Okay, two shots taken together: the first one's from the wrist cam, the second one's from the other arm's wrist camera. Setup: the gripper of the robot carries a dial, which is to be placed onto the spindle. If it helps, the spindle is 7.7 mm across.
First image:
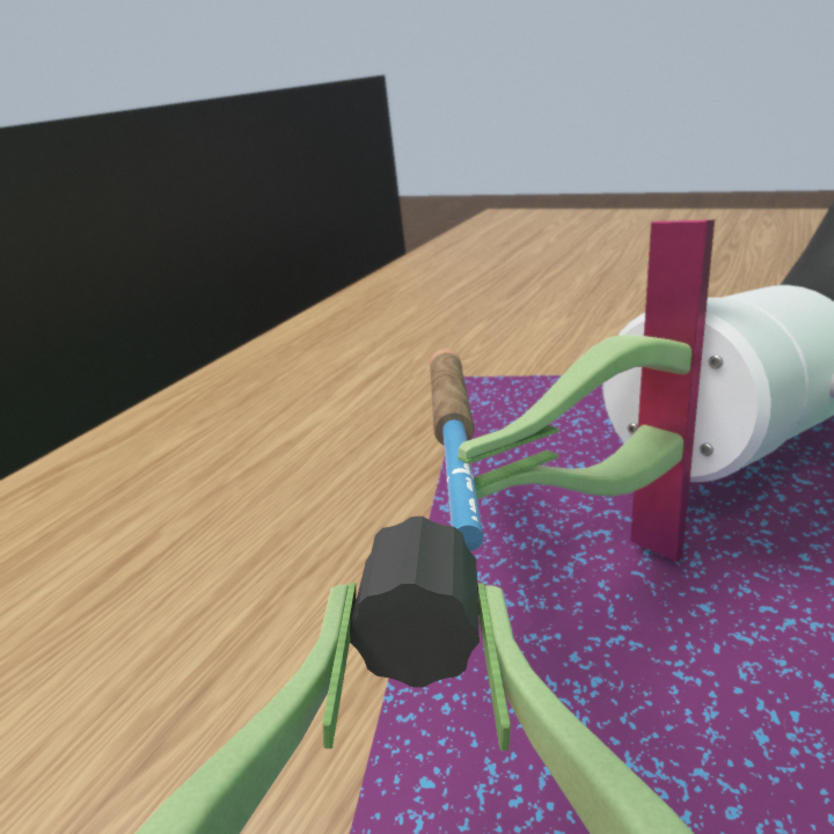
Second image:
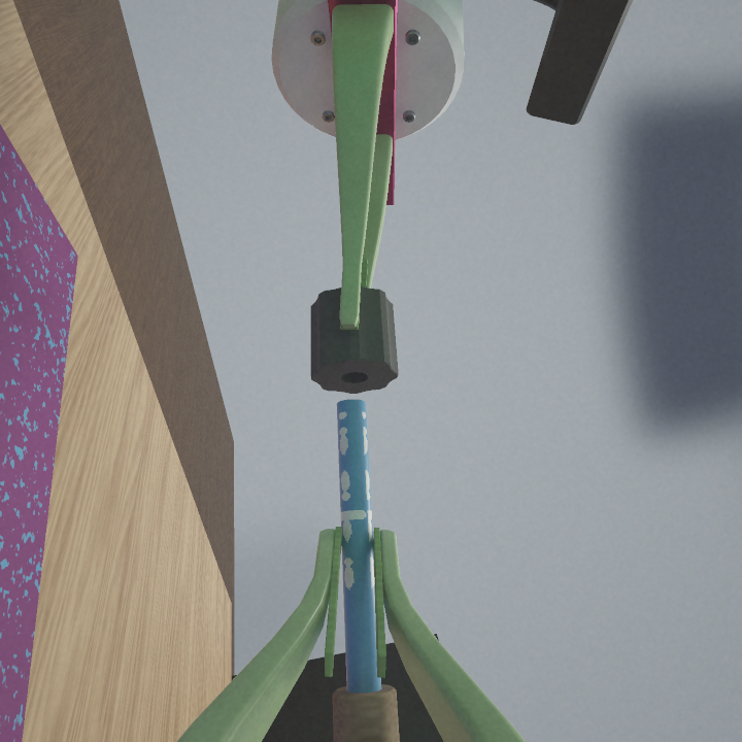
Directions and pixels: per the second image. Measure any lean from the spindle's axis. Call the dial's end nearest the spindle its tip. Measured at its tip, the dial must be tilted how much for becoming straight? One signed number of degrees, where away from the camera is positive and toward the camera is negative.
+4°
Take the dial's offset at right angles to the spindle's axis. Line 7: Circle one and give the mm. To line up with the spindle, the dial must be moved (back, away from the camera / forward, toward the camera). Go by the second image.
Forward, toward the camera, 12 mm
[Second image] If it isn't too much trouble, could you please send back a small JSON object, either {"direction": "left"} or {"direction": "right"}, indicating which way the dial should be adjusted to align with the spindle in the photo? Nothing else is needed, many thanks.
{"direction": "left"}
